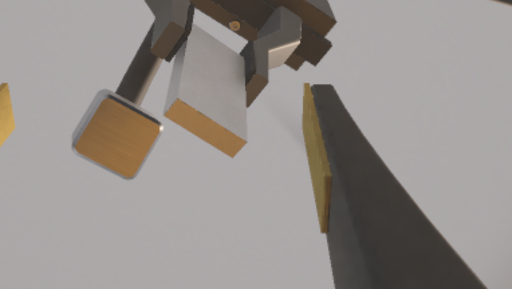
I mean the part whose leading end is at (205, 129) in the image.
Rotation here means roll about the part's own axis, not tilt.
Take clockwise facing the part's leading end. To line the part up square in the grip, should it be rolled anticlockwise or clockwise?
Anticlockwise
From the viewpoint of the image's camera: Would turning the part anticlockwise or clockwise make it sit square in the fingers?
Anticlockwise
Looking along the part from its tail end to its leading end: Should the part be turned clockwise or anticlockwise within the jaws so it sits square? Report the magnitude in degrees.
Clockwise, 2.9°
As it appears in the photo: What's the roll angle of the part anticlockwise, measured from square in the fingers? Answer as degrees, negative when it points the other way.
-2.9
